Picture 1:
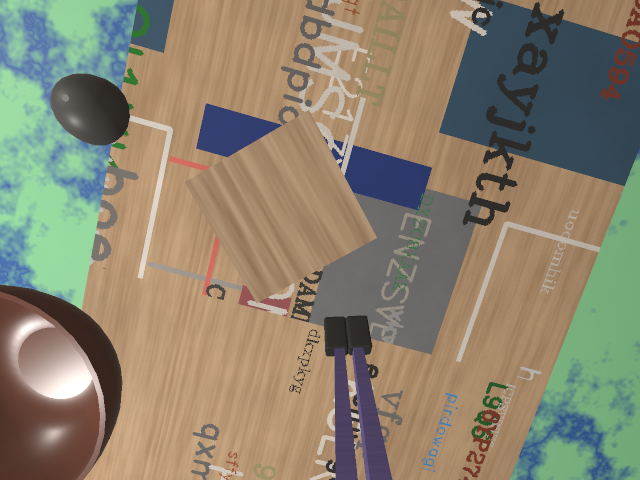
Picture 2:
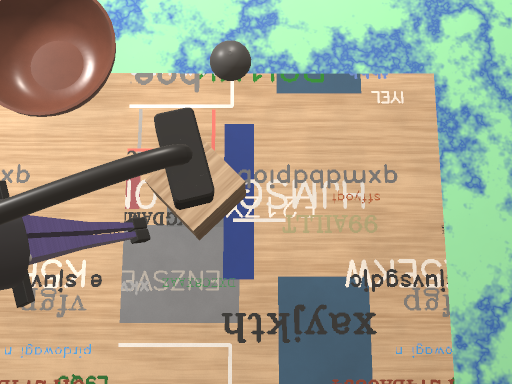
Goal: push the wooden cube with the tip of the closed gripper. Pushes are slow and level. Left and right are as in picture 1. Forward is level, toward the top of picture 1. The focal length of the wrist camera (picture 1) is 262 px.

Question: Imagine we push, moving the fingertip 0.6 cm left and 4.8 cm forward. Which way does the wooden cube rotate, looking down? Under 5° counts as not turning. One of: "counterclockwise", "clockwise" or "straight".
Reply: counterclockwise

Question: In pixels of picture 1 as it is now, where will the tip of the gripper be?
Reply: (334, 221)

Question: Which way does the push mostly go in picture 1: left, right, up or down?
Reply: up

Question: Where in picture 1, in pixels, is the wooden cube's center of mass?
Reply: (289, 210)

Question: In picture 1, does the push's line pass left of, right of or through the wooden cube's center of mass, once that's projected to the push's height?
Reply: Right of it

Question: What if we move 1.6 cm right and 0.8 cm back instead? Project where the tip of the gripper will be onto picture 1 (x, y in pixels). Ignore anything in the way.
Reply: (378, 335)

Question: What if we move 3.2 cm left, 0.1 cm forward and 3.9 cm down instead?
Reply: (289, 294)

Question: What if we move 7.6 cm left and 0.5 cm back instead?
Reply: (189, 331)

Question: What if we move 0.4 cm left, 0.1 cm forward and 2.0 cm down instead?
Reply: (333, 304)

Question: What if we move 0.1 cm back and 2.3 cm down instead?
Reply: (341, 305)

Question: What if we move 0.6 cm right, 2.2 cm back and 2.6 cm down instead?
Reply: (350, 338)

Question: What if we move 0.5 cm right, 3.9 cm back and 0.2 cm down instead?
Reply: (353, 392)

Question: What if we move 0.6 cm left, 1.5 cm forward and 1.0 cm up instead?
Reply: (334, 296)
